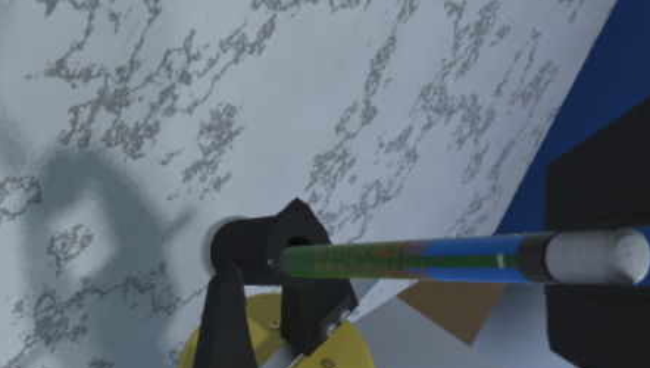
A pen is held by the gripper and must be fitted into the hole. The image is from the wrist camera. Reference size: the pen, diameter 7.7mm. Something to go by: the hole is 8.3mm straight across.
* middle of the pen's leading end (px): x=269, y=261
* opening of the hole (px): x=299, y=249
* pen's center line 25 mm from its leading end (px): x=306, y=261
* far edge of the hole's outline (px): x=311, y=249
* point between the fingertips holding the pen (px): x=556, y=257
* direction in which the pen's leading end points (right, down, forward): [-0.24, 0.01, 0.97]
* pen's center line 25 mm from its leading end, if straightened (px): x=318, y=260
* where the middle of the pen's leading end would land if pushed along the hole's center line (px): x=261, y=262
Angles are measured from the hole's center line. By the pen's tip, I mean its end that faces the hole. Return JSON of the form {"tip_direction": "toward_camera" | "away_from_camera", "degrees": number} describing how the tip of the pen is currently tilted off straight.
{"tip_direction": "away_from_camera", "degrees": 8}
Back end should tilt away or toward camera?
away
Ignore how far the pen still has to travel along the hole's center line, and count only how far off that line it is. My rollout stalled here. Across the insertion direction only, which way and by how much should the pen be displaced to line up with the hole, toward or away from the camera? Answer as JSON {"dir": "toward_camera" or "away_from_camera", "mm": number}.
{"dir": "away_from_camera", "mm": 12.3}
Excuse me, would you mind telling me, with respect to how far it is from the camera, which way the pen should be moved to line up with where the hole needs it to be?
Farther from the camera
